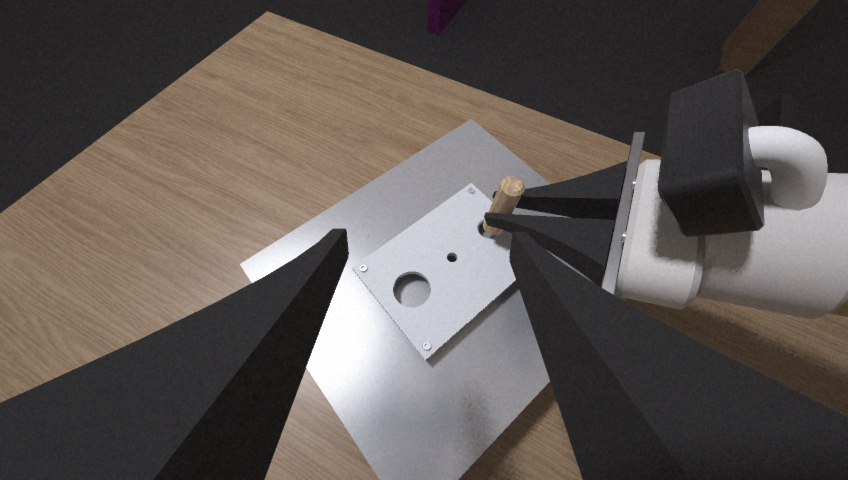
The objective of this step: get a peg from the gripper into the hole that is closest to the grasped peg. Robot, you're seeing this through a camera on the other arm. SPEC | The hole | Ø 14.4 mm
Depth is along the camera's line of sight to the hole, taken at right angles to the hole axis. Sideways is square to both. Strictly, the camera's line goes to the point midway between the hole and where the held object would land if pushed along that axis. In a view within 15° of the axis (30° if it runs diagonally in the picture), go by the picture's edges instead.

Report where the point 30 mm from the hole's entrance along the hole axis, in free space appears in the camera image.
[497, 205]

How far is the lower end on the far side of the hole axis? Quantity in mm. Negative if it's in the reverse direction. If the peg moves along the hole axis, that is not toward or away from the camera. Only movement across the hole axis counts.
-0.2

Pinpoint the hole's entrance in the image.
[488, 228]

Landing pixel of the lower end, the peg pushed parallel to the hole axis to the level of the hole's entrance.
[491, 229]

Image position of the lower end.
[492, 228]

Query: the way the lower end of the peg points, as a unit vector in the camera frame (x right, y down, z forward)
[-0.06, 0.46, 0.88]

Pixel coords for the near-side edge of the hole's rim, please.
[485, 236]

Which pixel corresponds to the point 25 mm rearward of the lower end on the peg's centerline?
[501, 208]

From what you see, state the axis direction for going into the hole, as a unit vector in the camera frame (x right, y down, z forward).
[-0.02, 0.46, 0.89]
